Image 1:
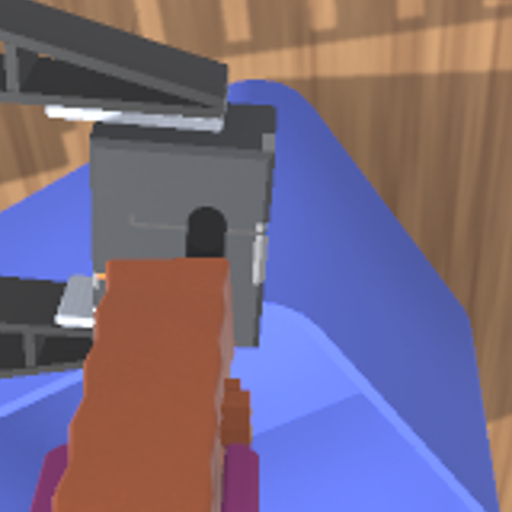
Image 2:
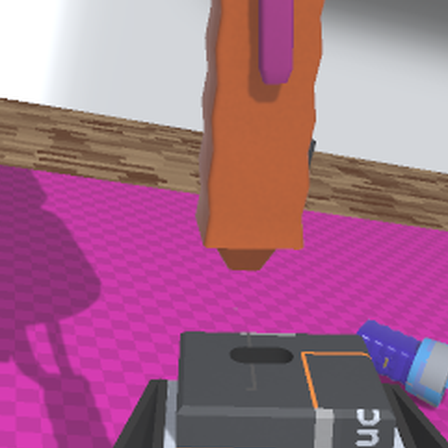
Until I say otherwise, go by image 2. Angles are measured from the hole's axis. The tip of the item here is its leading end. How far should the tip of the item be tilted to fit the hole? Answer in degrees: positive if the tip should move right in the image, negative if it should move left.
+2°
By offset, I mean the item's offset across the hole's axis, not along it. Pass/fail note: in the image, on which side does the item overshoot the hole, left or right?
Left
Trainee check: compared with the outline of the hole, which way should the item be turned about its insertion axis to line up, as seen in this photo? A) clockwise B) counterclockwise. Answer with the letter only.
A
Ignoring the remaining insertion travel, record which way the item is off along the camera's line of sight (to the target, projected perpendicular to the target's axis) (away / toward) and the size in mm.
Toward, 3.2 mm
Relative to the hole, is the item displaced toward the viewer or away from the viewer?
Toward the viewer
